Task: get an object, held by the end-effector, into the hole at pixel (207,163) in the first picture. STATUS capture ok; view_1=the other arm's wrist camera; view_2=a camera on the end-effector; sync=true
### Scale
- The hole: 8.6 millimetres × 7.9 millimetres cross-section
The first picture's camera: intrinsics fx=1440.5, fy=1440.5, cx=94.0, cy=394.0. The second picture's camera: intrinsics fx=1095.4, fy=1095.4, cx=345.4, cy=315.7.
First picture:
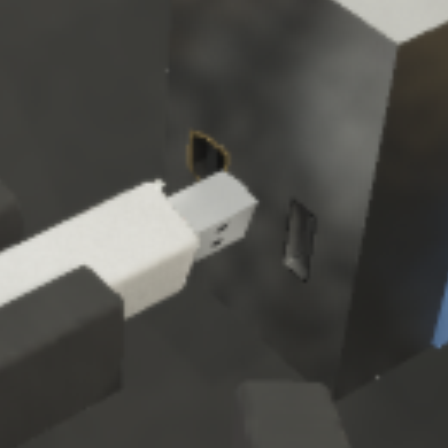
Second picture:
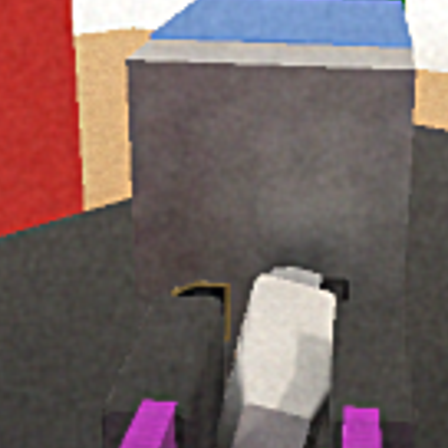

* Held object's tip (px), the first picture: (235, 200)
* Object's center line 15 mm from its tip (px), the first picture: (150, 243)
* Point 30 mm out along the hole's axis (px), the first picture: (42, 241)
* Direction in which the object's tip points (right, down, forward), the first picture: [0.81, -0.44, 0.38]
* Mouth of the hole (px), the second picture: (201, 311)
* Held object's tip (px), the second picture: (291, 291)
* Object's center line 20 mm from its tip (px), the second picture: (283, 344)
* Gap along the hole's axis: 7.3 mm
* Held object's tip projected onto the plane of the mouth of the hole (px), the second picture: (294, 274)
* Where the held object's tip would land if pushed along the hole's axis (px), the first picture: (275, 180)

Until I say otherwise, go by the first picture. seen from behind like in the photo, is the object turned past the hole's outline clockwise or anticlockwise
clockwise

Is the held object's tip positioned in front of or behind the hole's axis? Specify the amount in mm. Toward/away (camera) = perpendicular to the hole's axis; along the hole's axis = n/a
In front, 15.1 mm

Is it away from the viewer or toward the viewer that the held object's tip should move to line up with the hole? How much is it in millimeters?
Away, 15.1 mm

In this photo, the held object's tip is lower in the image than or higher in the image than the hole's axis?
Lower

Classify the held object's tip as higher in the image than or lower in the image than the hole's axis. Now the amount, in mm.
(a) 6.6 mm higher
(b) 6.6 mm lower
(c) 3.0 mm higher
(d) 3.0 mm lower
b
